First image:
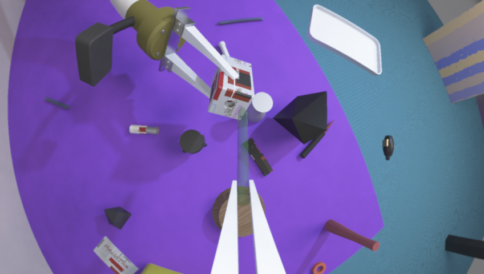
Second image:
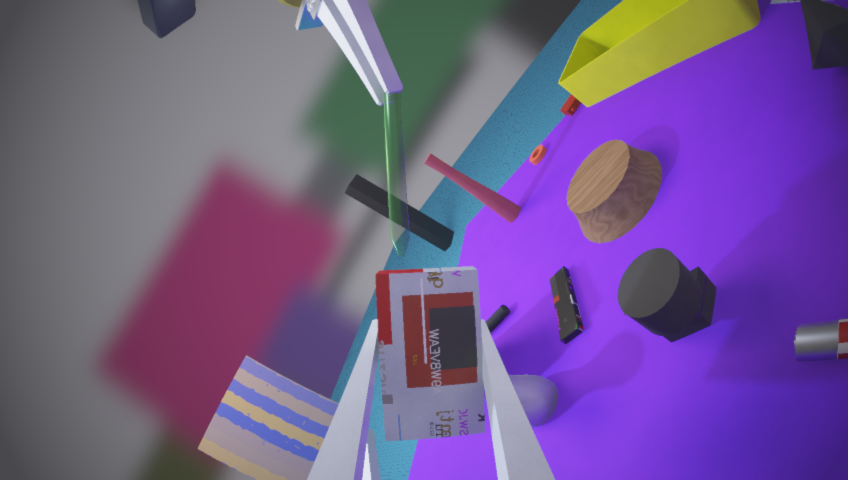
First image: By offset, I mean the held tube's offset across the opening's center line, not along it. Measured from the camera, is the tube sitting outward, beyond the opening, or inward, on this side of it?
Inward

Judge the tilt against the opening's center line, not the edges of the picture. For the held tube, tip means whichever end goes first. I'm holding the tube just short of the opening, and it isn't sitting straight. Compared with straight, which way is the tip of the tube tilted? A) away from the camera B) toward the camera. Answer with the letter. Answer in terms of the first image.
A

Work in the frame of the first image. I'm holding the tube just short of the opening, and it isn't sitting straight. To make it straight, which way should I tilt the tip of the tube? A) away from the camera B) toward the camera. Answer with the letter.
B

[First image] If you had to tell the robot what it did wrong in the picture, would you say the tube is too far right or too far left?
I'd say it's too far right.

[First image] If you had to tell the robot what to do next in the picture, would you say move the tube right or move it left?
I'd say move it left.
